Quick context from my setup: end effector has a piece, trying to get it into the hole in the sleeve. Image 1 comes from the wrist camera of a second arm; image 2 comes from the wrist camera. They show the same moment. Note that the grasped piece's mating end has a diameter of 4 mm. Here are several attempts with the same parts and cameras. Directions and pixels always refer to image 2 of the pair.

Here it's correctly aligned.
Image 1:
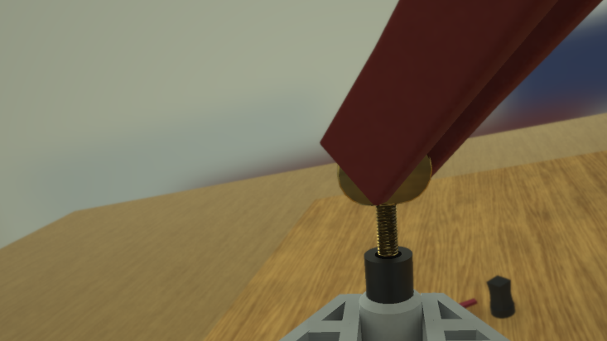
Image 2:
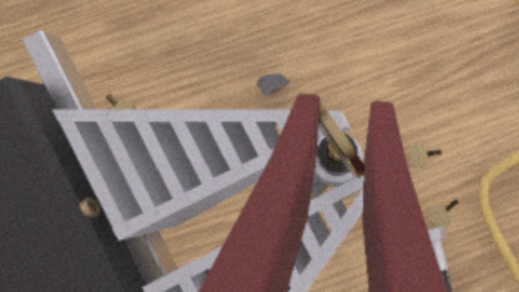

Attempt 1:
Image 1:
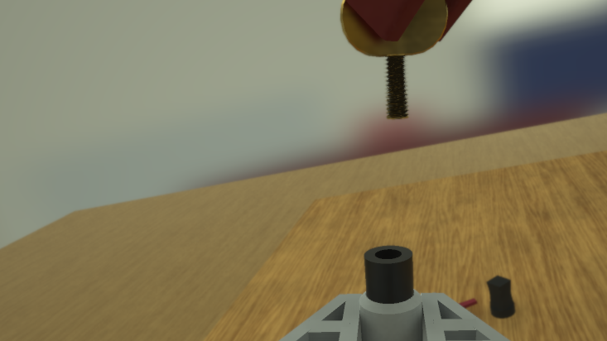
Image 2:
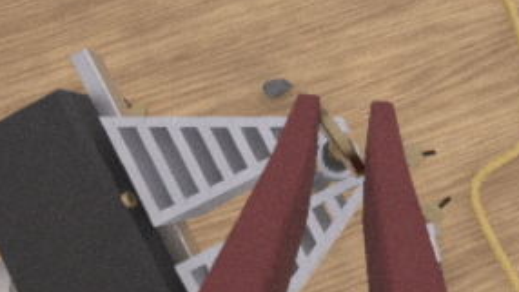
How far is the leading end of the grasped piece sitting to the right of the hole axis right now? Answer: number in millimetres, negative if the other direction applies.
-0.4

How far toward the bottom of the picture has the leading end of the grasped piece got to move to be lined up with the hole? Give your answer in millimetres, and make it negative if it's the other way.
-3.2

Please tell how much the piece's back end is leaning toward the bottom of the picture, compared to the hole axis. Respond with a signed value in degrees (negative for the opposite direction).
0
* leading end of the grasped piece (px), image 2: [337, 152]
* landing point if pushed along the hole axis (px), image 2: [337, 164]
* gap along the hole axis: 25.2 mm

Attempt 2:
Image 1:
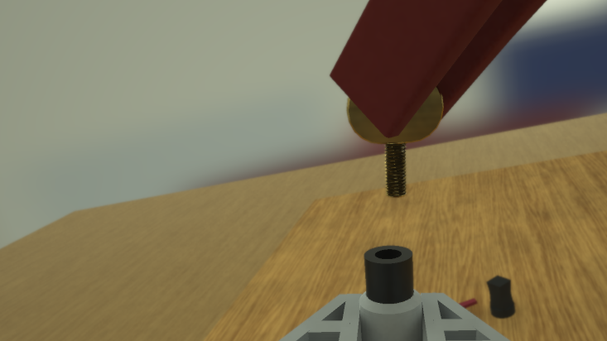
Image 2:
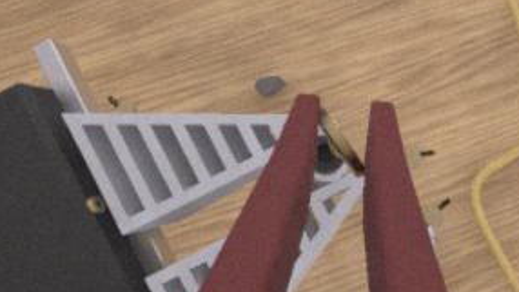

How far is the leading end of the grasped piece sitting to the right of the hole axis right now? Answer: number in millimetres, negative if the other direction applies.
3.3

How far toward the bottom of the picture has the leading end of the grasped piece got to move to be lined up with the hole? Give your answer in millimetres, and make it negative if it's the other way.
-0.4

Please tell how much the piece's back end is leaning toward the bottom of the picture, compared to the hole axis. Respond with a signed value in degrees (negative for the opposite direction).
2
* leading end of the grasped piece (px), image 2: [339, 149]
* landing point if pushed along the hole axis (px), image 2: [339, 155]
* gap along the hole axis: 10.8 mm

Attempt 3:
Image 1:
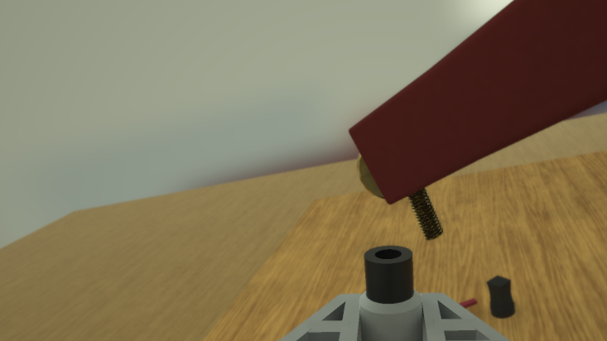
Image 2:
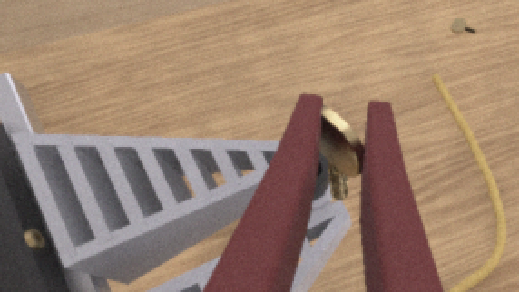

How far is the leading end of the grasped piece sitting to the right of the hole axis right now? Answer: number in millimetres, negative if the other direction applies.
7.2

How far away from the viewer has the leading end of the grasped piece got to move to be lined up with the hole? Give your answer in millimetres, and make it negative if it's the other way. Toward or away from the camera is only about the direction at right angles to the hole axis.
5.7

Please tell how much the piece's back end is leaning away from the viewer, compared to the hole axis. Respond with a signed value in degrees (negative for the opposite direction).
18
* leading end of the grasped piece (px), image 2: [339, 193]
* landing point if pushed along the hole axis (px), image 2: [338, 197]
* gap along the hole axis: 2.5 mm

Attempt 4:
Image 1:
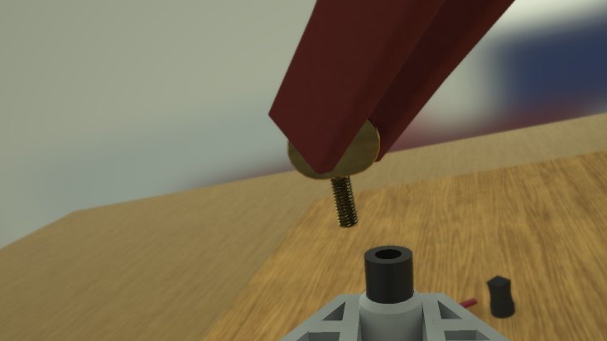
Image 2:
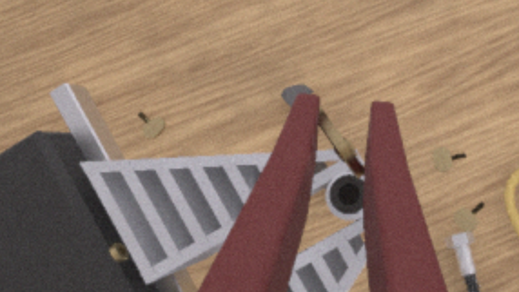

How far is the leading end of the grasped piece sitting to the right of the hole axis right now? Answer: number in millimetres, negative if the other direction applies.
0.0

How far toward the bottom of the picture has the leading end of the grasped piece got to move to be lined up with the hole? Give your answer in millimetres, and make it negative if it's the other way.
8.6

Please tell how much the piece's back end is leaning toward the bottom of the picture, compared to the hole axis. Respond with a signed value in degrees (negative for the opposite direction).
-4
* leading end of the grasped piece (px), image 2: [348, 155]
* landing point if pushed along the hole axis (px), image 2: [349, 157]
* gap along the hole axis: 4.8 mm
